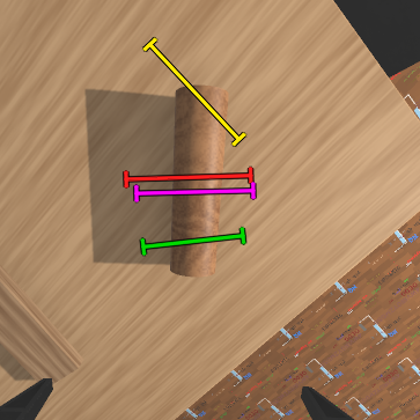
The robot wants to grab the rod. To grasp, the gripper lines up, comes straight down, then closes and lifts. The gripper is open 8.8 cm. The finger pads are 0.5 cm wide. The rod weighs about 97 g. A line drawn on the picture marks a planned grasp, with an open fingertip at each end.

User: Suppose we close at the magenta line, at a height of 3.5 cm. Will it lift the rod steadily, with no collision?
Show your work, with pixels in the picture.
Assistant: Open fingertips: (136, 193) and (253, 190)
Way in: clear.
The fingers overlap it by 0.4 cm from their tips.
They meet a corner or a slope.
That's too steep for friction to hold.
Answer: No.
